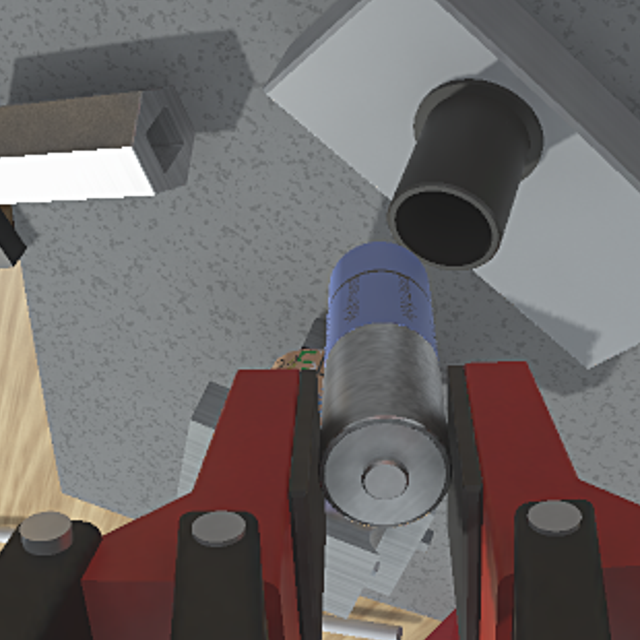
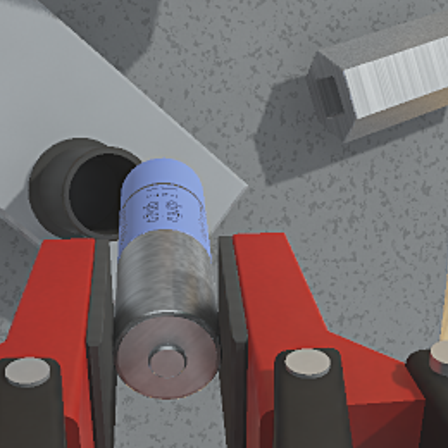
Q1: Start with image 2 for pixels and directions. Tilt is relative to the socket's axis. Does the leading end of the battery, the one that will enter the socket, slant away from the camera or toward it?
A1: away
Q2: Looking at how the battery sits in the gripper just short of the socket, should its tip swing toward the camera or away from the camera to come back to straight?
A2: Its tip should swing 14° toward the camera.
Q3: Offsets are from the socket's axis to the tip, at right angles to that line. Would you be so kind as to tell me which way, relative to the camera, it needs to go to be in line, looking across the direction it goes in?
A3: Toward the camera
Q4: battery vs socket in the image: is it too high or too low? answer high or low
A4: high
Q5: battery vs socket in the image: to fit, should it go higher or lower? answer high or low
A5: low
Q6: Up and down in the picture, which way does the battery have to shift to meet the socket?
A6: Down
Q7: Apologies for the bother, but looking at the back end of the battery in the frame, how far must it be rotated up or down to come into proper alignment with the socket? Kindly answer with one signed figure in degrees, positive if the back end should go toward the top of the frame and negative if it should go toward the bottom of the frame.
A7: +25°
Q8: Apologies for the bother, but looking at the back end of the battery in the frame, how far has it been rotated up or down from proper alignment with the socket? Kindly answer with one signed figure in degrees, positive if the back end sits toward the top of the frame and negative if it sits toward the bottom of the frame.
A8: -25°
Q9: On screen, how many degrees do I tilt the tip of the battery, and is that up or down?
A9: 25°, down
